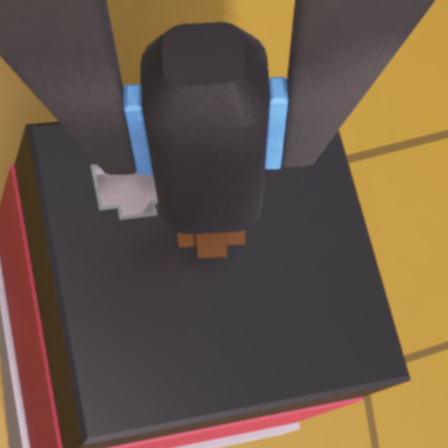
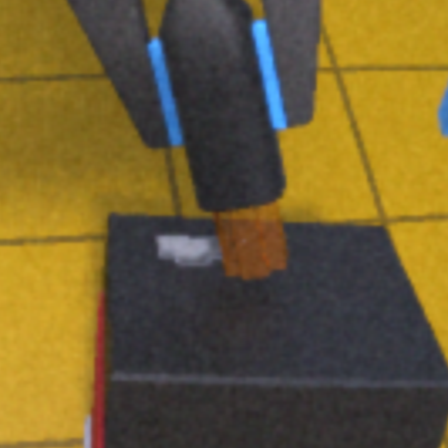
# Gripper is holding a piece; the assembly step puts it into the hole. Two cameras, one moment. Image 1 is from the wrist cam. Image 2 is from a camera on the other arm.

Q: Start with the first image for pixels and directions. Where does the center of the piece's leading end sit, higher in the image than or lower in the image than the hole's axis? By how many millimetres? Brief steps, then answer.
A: Tip at (211, 228), hole at (131, 183)
Gap along the axis ≈ 3.2 mm
Pushed straight in, it lands at (205, 234)
Its miss has a component of 44.0 px down in the image
Scale that way ≈ 5.22 px/mm
Offset = 44.0 / 5.22 = 8.4 mm
Final answer: 8.4 mm lower
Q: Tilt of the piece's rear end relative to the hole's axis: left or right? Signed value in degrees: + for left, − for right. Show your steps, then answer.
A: Tip at (211, 228)
50 mm back along its center line: (204, 75)
If it were straight, that would be at (329, 104)
The difference has a component of 117.4 px left
At about 7.41 px/mm, that's 117.4 / 7.41 = 15.8 mm
Its rear end leans asin(15.8 / 50) = 18° that way, so its tip points right
Final answer: +18
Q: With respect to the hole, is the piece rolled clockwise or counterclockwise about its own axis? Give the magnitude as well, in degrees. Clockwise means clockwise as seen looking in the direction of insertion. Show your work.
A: Across its tip, its midline runs from (178, 230) to (244, 227)
Matched to the hole, that would run from (179, 236) to (243, 221)
So it's rolled about 12° clockwise
Final answer: 12° clockwise
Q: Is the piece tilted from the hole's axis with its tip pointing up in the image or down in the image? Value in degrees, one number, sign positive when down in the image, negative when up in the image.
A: +4
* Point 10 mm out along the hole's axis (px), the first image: (144, 162)
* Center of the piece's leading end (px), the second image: (257, 265)
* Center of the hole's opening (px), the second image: (191, 247)
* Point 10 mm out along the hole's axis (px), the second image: (196, 204)
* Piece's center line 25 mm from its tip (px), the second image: (232, 145)
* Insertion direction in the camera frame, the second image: [-0.08, 0.89, 0.45]
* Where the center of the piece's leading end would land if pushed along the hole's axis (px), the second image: (255, 279)
